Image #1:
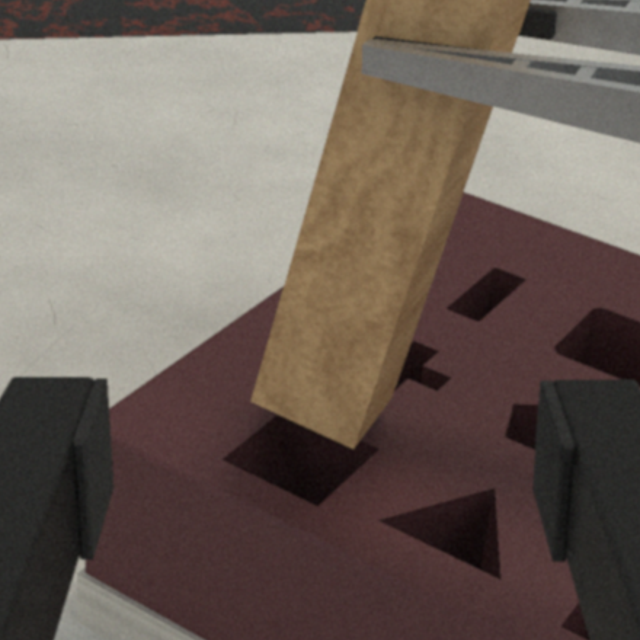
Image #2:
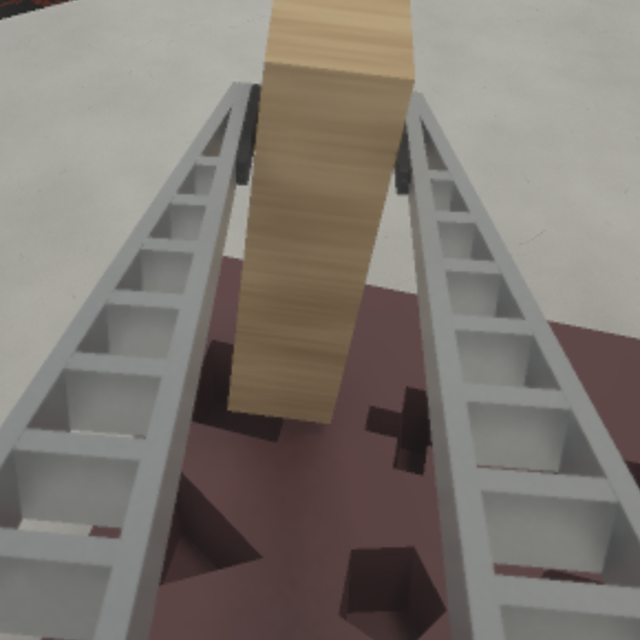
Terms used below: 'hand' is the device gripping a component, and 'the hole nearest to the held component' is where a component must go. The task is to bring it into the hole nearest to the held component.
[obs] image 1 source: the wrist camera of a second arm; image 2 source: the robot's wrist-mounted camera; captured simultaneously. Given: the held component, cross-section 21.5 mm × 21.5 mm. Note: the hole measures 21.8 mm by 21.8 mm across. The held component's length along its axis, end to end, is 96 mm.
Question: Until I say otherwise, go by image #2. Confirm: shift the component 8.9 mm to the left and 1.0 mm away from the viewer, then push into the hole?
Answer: No. Tilt the component's tail end 5° to the left and 9° away from the viewer, pivoting on its leading end. Turn it 11° clockwise, as seen from its tail end. Then make that move, and slide it straight in.

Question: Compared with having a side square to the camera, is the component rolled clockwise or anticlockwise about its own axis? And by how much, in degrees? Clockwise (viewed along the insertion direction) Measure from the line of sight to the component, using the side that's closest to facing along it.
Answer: 5° anticlockwise

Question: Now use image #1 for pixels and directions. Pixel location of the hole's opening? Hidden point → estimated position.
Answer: [301, 454]

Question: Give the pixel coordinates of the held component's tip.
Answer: [322, 400]

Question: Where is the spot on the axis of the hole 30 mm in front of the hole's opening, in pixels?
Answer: [313, 322]

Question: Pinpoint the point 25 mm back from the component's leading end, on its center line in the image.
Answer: [357, 291]

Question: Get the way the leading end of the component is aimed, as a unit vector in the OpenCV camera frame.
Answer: [-0.26, 0.83, 0.50]

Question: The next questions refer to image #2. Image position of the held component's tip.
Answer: [282, 369]

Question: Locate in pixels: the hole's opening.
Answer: [242, 388]

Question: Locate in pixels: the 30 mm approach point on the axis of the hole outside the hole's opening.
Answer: [239, 289]

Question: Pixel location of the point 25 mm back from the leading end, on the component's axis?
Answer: [294, 301]

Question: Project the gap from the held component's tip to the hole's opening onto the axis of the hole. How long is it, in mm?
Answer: 7.1 mm

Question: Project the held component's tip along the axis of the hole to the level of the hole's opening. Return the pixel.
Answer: [282, 391]

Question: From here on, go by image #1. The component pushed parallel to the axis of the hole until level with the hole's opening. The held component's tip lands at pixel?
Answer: [319, 429]
